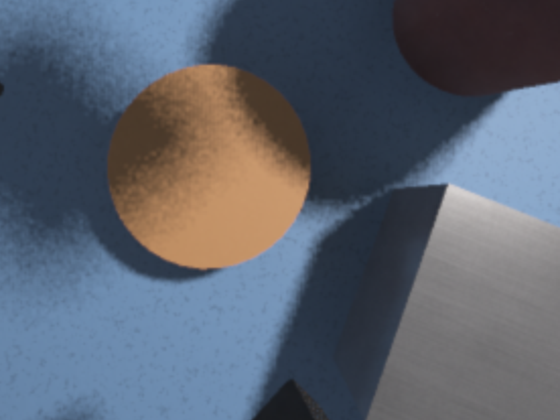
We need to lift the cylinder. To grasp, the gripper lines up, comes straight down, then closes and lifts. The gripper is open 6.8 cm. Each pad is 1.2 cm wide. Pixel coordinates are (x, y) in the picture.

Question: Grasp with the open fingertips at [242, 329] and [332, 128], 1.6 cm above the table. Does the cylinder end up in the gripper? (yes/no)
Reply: no
